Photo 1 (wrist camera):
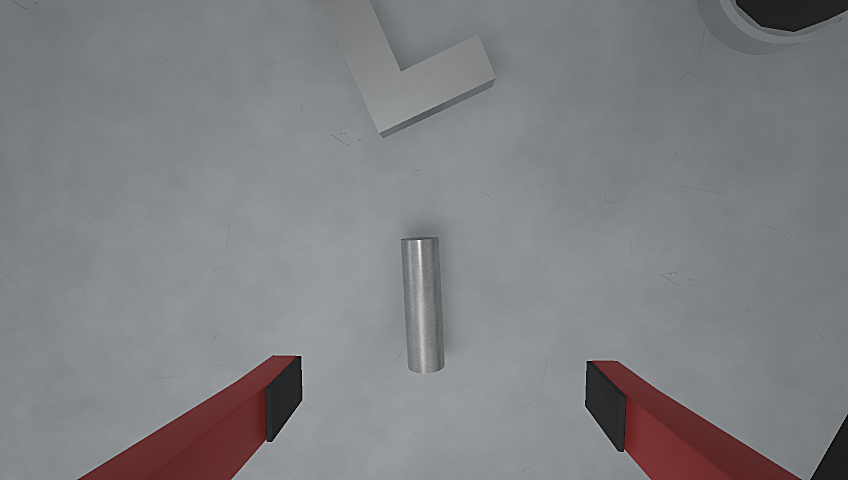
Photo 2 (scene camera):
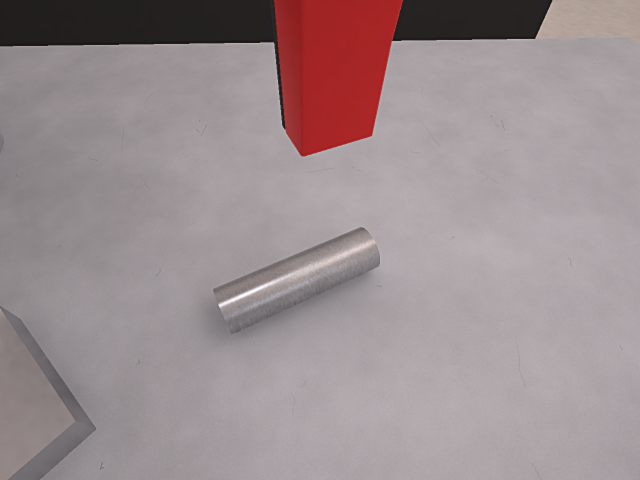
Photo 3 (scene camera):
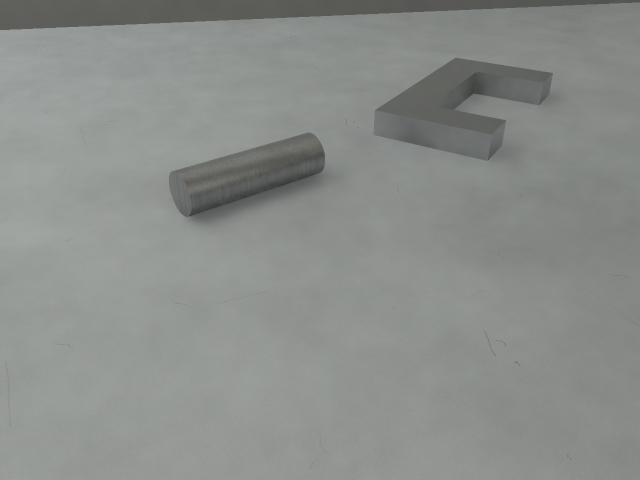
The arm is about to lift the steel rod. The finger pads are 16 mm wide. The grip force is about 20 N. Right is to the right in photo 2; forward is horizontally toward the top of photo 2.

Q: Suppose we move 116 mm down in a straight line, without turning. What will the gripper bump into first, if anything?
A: Nothing
